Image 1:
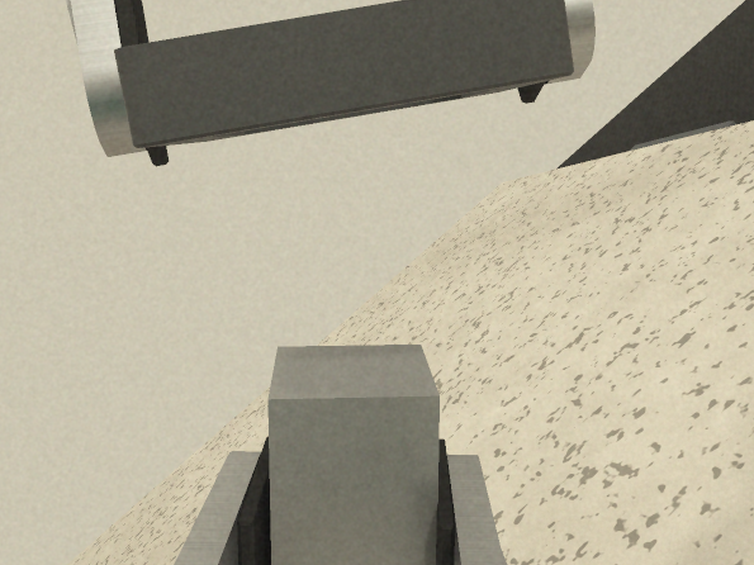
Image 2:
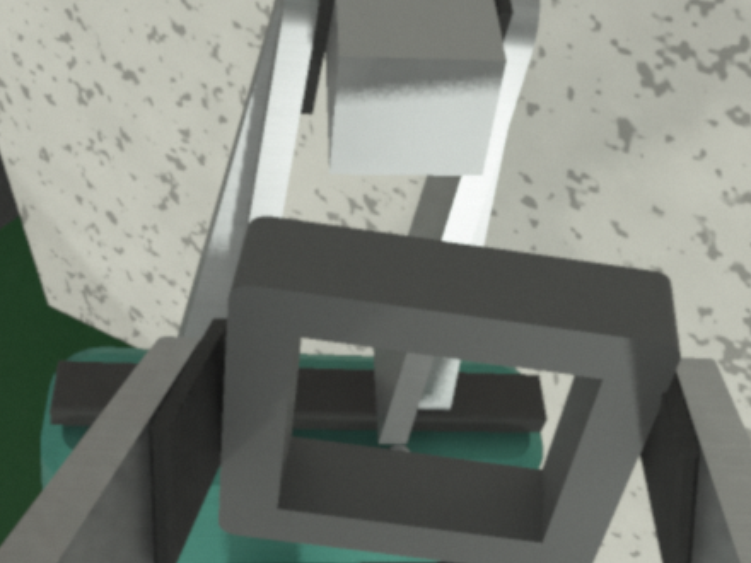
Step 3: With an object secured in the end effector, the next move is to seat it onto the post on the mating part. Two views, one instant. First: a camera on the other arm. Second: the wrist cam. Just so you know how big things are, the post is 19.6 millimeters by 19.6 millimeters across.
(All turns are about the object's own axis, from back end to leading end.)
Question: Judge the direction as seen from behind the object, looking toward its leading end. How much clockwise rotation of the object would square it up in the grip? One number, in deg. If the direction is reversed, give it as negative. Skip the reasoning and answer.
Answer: -8
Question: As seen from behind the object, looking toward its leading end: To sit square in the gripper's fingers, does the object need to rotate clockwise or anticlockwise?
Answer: Anticlockwise
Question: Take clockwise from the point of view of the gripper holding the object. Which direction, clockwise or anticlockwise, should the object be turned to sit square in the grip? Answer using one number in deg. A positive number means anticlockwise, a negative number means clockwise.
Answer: 8
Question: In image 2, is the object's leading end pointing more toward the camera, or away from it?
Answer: Away
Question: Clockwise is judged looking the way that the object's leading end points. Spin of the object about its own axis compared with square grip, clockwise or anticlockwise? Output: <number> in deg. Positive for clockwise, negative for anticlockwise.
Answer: 8
